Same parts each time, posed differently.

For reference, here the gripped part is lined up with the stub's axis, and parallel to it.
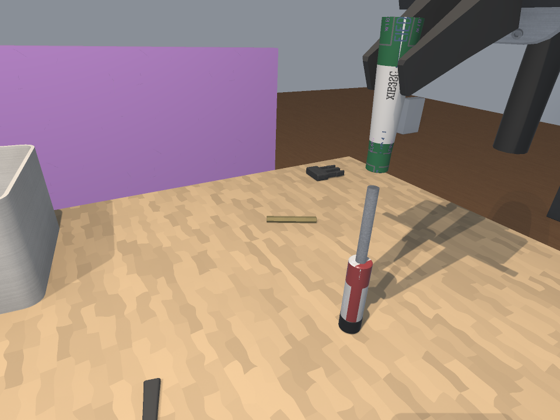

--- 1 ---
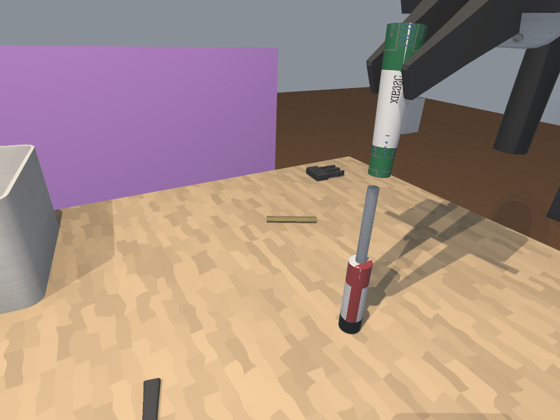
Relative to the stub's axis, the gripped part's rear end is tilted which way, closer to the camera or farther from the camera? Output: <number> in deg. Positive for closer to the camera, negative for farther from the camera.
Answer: -5.9
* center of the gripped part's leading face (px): x=379, y=174
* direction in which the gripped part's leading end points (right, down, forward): [-0.07, 0.92, 0.38]

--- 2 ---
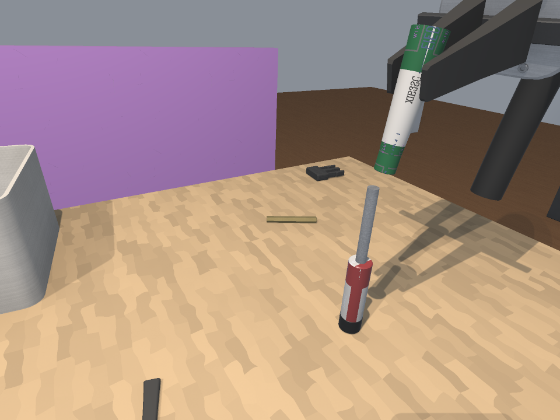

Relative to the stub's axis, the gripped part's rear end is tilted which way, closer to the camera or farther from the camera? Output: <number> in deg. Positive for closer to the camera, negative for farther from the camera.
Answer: -6.3
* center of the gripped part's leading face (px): x=384, y=171
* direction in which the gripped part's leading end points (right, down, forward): [-0.19, 0.90, 0.40]

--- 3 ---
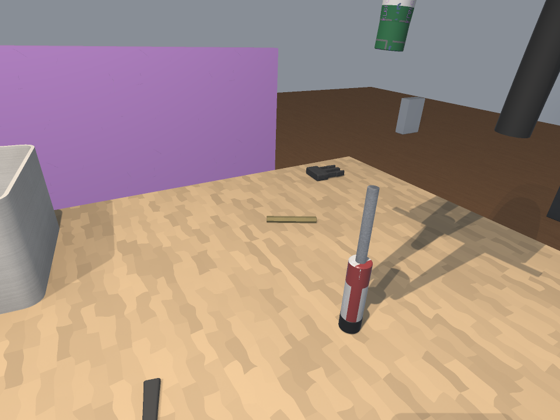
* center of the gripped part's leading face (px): x=388, y=50
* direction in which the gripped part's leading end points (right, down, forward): [-0.09, 0.88, 0.47]

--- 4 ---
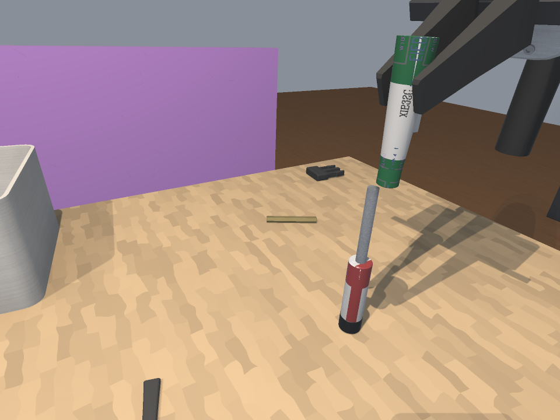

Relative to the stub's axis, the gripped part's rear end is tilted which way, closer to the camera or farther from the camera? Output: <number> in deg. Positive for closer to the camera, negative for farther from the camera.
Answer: 0.6
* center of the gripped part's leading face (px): x=387, y=183
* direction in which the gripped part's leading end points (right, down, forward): [-0.04, 0.88, 0.48]

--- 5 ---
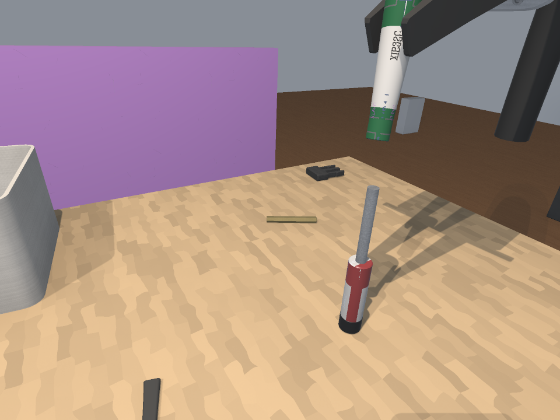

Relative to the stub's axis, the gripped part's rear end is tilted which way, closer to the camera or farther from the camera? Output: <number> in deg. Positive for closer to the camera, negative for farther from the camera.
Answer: -12.5
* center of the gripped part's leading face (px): x=377, y=139
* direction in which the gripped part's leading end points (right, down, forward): [-0.12, 0.95, 0.28]
